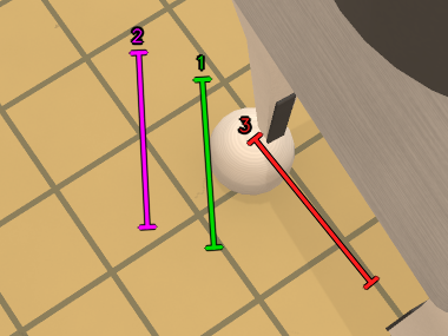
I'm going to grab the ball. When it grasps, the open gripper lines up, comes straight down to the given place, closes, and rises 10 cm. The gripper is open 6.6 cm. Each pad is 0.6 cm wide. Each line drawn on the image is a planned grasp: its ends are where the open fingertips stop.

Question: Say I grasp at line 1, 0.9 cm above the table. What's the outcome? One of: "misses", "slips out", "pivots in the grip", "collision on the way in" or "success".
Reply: slips out
